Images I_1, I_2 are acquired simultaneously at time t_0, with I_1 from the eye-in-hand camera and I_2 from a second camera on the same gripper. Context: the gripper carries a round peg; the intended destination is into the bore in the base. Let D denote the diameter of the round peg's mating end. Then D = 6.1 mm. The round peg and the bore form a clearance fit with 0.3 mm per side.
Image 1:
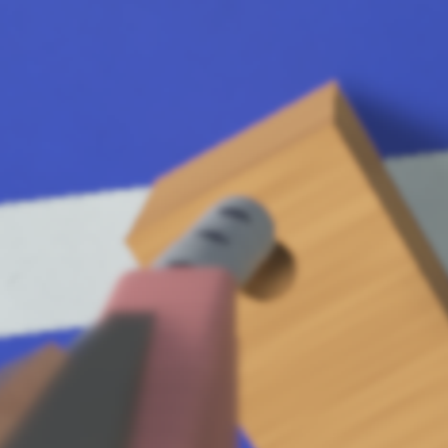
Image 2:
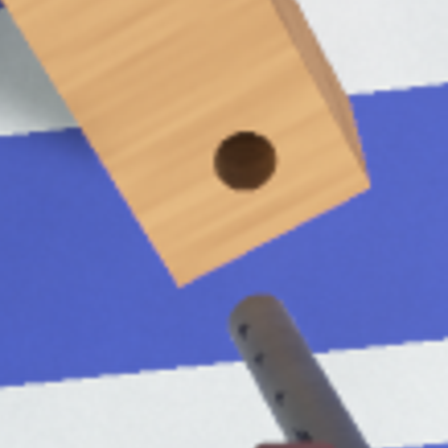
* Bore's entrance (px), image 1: (263, 269)
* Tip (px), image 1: (241, 229)
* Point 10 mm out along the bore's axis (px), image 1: (257, 299)
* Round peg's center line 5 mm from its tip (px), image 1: (225, 246)
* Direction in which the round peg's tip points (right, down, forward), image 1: [0.10, -0.24, 0.97]
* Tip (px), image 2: (257, 320)
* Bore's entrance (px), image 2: (245, 161)
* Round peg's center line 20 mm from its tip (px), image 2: (309, 412)
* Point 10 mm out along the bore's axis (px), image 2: (249, 199)
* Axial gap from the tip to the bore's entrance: 18.9 mm
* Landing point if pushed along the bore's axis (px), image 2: (248, 241)
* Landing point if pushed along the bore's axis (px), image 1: (255, 179)
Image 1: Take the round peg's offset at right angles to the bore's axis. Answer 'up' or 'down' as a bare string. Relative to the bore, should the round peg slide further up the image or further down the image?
down
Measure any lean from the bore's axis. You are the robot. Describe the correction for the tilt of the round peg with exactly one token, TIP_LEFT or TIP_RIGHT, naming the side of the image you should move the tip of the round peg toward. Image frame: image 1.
TIP_LEFT
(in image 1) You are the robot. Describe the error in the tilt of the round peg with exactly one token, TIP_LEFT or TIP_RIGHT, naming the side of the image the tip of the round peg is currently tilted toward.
TIP_RIGHT
